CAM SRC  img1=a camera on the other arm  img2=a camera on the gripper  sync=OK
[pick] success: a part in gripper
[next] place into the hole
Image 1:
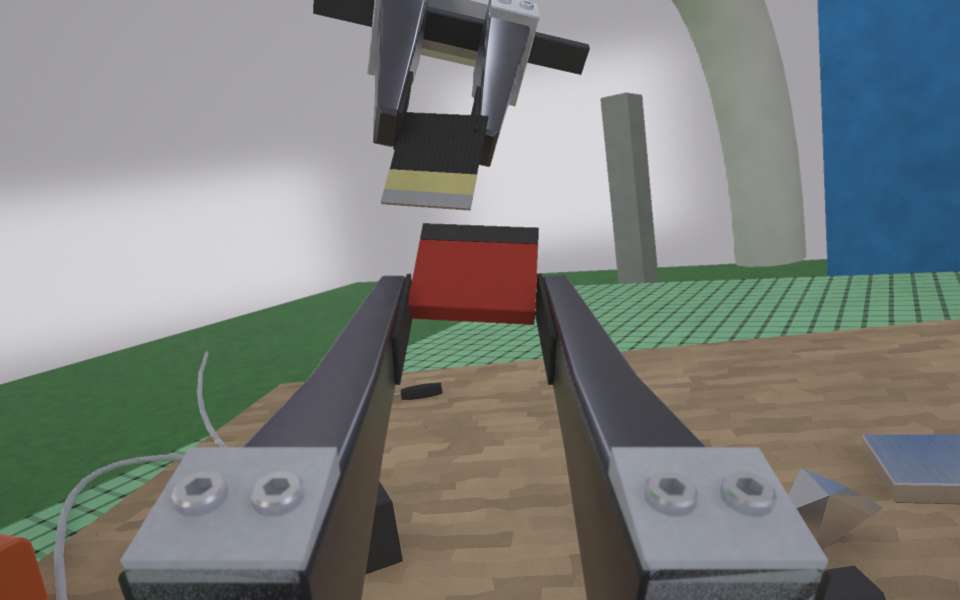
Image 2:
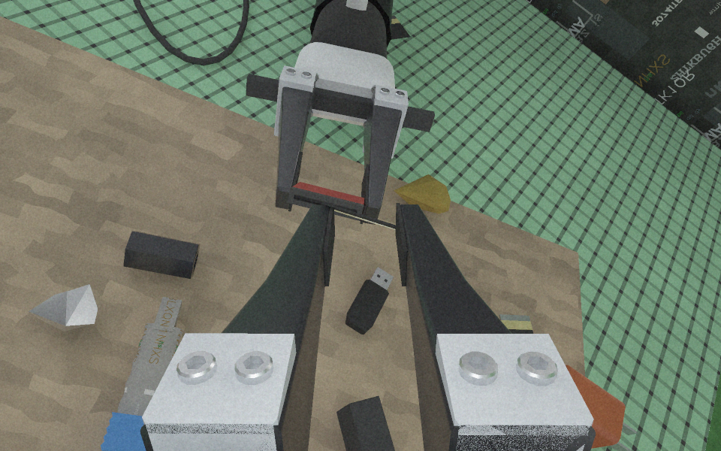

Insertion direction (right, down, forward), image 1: [-0.10, 0.82, -0.56]
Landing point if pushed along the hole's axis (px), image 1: (420, 231)
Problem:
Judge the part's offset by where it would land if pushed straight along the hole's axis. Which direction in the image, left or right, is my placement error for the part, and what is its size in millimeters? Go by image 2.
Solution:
Right, 14.4 mm
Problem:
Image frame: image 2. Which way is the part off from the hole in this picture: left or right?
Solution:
right
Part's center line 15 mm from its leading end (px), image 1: (436, 157)
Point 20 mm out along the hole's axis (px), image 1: (487, 174)
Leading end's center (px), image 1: (425, 206)
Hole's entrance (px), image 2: (325, 204)
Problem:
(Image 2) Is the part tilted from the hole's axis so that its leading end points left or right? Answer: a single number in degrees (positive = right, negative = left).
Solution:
2
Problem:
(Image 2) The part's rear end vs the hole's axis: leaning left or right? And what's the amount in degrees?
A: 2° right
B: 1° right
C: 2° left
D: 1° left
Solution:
C
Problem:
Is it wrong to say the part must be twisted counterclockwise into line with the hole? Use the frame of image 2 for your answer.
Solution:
No
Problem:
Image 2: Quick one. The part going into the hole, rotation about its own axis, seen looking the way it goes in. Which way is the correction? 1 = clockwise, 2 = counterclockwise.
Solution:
2
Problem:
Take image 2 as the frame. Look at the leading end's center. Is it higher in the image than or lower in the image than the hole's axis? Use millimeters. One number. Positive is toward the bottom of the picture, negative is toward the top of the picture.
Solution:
3.8
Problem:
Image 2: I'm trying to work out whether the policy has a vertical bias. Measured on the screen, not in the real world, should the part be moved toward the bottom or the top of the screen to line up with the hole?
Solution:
Top
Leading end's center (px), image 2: (363, 218)
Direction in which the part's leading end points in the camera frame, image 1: [-0.17, 0.91, -0.37]
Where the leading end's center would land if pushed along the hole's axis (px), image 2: (364, 215)
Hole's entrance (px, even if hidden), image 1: (481, 232)
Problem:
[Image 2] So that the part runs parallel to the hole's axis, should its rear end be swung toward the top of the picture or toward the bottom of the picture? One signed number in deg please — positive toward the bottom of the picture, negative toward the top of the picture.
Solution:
13
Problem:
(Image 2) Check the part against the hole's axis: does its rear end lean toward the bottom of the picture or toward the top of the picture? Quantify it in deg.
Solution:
Up, 13°
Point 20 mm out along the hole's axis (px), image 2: (319, 213)
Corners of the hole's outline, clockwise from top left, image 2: (294, 194), (356, 210), (355, 214), (293, 198)
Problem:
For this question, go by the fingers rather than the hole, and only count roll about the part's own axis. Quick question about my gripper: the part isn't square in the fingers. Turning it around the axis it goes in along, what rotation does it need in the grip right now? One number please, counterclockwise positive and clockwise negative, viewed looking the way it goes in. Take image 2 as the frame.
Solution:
18°
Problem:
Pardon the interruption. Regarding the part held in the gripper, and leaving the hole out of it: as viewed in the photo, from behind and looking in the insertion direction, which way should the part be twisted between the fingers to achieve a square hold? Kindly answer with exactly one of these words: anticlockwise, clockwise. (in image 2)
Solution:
anticlockwise
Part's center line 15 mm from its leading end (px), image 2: (361, 216)
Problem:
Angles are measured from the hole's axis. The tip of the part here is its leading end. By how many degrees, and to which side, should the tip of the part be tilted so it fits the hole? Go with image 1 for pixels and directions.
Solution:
3° to the right
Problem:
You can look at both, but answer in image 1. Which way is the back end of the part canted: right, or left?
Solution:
It's canted right.
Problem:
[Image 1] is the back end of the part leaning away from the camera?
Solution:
no
